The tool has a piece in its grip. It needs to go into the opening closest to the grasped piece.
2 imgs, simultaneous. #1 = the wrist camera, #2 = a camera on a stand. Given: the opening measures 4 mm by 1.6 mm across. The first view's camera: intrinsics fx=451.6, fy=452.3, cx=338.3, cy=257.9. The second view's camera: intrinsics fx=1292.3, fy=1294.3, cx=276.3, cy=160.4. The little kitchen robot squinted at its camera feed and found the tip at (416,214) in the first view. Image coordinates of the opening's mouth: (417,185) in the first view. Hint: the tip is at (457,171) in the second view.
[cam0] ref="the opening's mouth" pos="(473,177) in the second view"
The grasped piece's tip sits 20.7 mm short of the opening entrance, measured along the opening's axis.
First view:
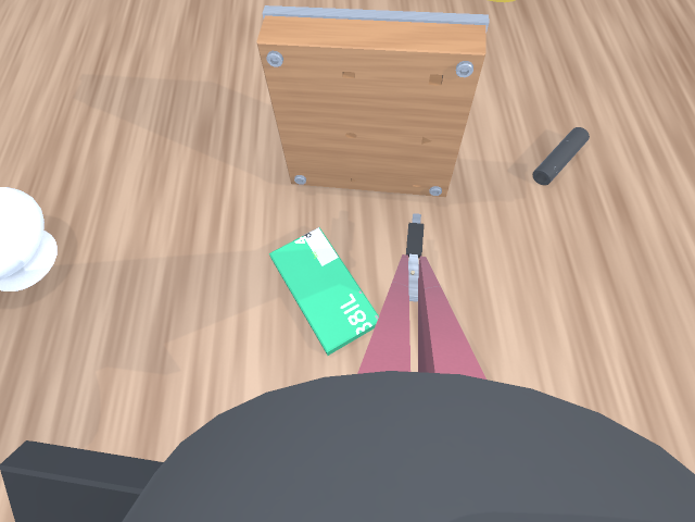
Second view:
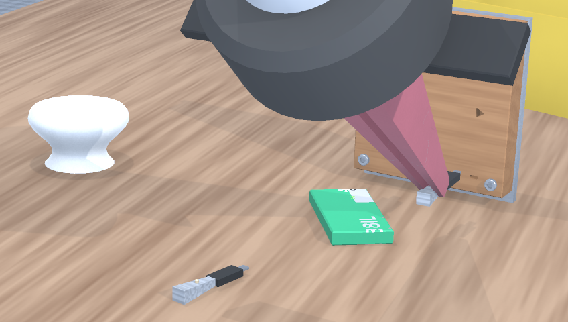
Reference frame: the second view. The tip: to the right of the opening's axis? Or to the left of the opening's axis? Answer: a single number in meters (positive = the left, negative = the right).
0.000
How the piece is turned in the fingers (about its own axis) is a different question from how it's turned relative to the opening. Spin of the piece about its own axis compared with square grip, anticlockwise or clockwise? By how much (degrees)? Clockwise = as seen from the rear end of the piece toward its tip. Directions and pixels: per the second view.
Can't tell exactly from this view: somewhere between 6 degrees clockwise and 25 degrees anticlockwise. A closer look or another angle would help.
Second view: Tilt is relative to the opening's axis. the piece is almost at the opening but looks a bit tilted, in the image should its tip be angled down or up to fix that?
its tip should be angled down.
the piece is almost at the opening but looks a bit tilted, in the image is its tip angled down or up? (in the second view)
its tip is angled up.
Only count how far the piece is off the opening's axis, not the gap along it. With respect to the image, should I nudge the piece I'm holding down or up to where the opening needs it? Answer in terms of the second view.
down
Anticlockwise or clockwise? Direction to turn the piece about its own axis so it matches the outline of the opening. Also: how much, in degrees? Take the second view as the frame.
Can't tell exactly from this view: probably between 26 degrees clockwise and 6 degrees anticlockwise. I'd look again from closer, or from another side.
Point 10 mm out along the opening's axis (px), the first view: (416,204)
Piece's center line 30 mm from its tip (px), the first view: (411,280)
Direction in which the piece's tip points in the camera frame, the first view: [0.14, -0.90, 0.41]
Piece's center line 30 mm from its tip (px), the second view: (430,193)
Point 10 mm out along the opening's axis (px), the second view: (465,183)
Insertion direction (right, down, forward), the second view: [0.49, -0.26, 0.83]
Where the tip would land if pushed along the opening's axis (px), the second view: (475,159)
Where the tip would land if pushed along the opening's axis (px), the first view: (419,174)
